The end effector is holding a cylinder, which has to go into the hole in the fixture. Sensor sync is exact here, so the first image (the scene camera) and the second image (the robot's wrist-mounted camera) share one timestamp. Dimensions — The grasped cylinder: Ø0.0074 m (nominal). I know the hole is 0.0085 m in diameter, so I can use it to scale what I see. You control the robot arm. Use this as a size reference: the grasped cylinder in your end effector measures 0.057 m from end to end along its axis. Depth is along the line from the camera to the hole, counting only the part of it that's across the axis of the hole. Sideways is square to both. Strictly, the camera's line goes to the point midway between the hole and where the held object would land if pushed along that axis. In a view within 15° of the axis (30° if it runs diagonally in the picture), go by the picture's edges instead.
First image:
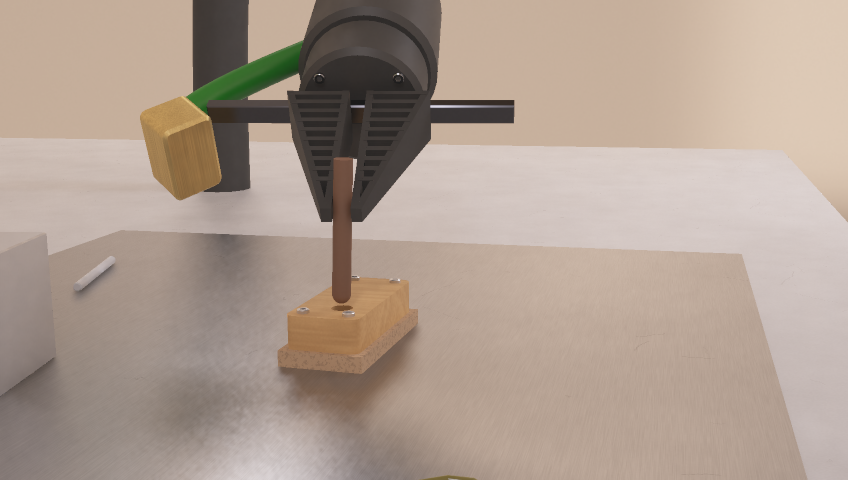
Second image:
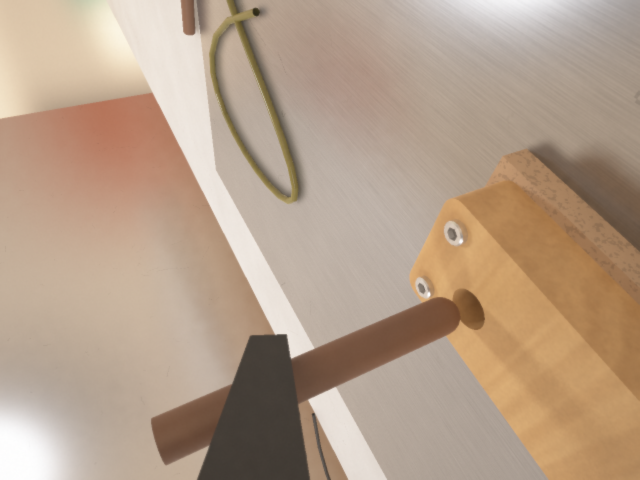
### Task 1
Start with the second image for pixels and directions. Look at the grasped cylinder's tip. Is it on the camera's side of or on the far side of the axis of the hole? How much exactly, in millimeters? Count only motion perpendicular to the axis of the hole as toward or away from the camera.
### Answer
1 mm to the far side

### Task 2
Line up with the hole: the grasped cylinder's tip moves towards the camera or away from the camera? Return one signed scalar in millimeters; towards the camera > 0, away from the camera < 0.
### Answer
1

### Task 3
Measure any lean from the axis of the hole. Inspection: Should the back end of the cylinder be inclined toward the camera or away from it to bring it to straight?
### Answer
The back end should be inclined 3° toward the camera.

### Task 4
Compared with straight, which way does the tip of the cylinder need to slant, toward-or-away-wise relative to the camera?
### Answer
Away from the camera
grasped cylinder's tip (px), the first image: x=341, y=303
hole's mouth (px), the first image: x=342, y=308
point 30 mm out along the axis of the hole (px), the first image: x=340, y=232
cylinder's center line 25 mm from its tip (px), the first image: x=342, y=240
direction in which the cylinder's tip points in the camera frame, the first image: [-0.03, 0.97, 0.23]
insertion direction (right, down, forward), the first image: [0.01, 0.98, 0.19]
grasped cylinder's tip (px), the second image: x=455, y=309
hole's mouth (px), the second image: x=468, y=309
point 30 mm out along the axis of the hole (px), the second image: x=333, y=372
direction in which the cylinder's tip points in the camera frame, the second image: [0.90, -0.32, 0.31]
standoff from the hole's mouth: 2 mm
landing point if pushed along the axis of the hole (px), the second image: x=464, y=305
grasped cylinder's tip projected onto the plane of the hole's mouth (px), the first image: x=341, y=308
